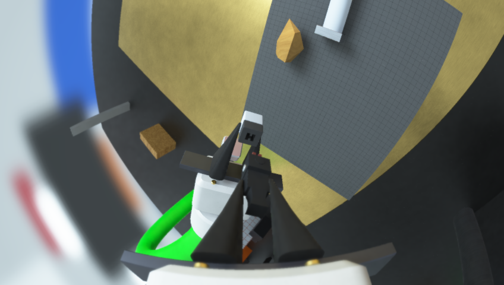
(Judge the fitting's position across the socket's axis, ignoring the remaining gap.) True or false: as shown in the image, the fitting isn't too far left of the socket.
True
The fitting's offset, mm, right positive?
4.5 mm
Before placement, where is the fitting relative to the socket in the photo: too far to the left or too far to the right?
It's too far to the right.
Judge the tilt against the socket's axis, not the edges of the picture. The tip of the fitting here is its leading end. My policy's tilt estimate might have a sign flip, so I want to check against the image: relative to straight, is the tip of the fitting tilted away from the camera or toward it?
The tip is tilted away from the camera.
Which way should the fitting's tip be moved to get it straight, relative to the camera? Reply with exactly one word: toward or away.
toward
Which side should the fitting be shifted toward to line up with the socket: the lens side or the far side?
the far side
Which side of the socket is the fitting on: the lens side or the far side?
the lens side
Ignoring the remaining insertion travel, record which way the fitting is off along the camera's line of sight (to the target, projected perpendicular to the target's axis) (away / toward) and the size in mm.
Toward, 2.1 mm
